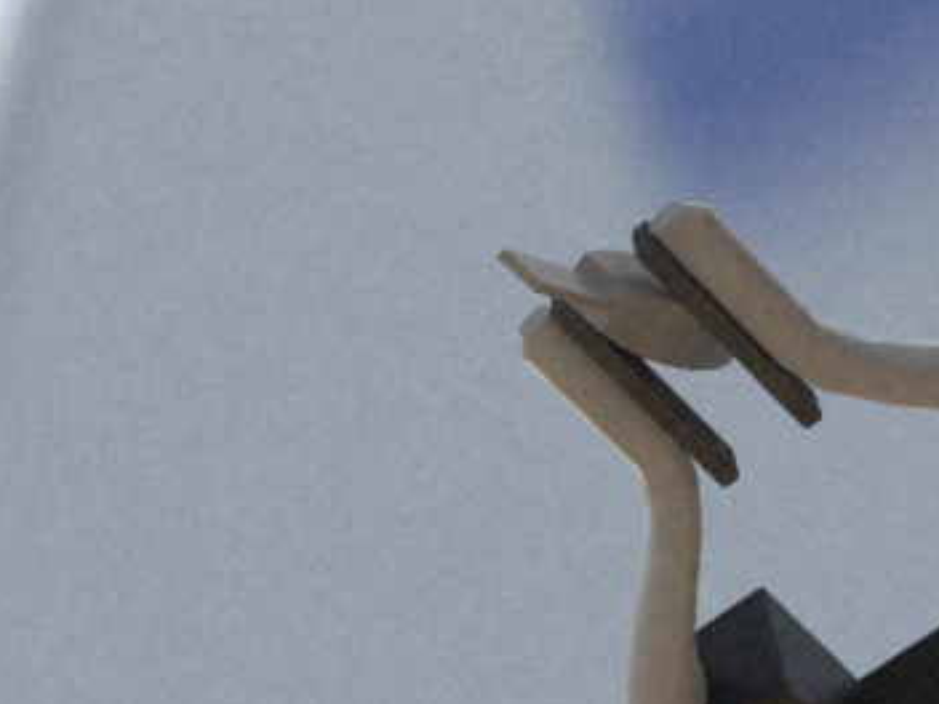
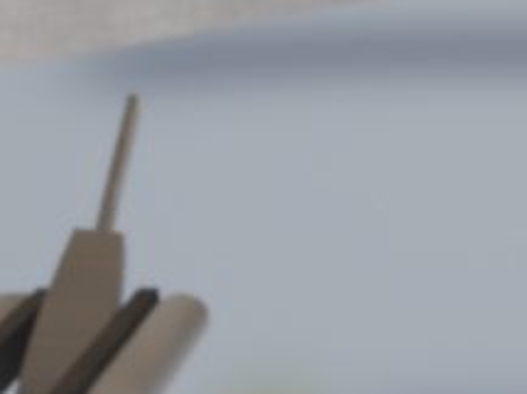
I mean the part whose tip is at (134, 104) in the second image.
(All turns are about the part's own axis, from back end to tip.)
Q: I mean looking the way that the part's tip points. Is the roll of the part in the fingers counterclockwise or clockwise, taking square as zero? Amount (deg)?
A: clockwise, 14°
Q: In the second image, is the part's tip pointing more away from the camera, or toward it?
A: away
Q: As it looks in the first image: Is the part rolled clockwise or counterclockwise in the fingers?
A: counterclockwise
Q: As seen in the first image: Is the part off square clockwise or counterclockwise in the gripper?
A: counterclockwise
